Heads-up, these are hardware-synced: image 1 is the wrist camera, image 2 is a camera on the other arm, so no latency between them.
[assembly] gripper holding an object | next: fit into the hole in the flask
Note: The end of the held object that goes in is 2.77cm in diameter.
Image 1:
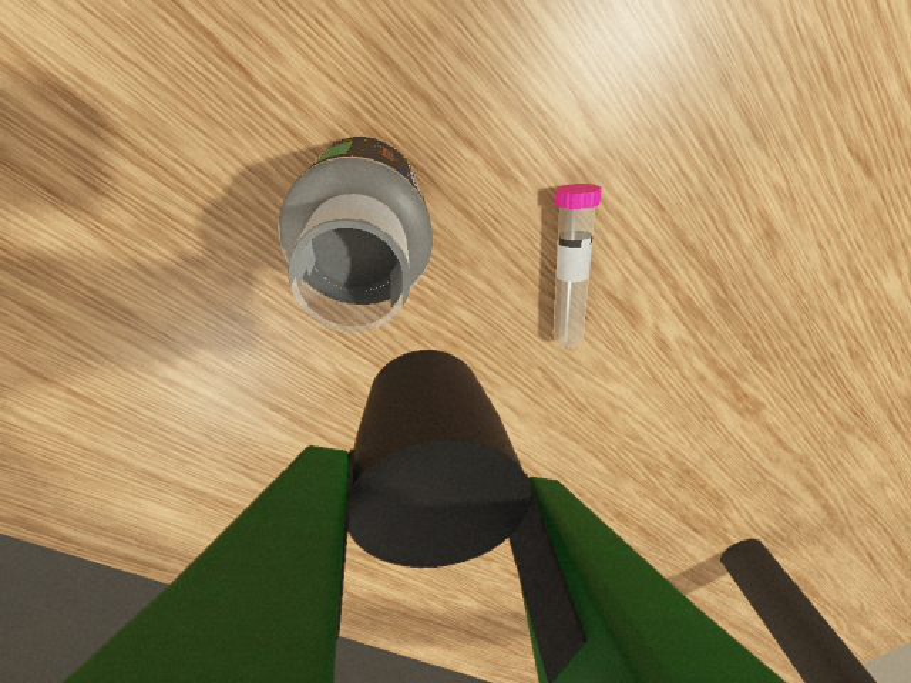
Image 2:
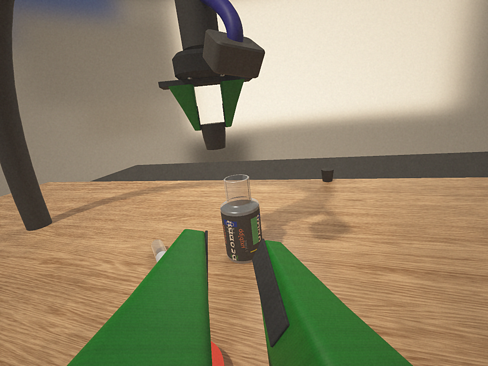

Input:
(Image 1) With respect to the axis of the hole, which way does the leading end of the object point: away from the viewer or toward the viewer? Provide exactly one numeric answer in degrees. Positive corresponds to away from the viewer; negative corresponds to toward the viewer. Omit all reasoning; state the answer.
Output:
0.0

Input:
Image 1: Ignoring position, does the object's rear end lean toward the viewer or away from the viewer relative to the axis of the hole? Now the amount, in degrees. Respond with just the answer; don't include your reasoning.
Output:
0.0 degrees
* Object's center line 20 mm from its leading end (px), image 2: (213, 131)
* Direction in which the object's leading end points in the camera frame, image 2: [0.11, 0.95, 0.30]

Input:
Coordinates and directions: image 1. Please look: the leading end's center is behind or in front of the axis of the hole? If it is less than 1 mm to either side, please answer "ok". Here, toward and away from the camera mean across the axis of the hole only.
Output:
Behind

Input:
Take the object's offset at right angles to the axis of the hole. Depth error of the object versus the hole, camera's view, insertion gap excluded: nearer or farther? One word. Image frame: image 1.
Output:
farther
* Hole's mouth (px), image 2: (236, 178)
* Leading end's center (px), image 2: (216, 148)
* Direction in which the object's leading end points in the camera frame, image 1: [-0.14, -0.52, 0.84]
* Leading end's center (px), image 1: (425, 396)
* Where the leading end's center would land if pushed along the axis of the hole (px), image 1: (414, 315)
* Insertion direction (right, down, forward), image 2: [0.11, 0.95, 0.30]
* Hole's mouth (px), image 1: (350, 279)
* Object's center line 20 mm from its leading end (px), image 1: (433, 464)
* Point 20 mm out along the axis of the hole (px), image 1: (345, 311)
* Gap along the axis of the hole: 40.0 mm
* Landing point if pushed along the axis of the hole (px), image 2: (220, 179)
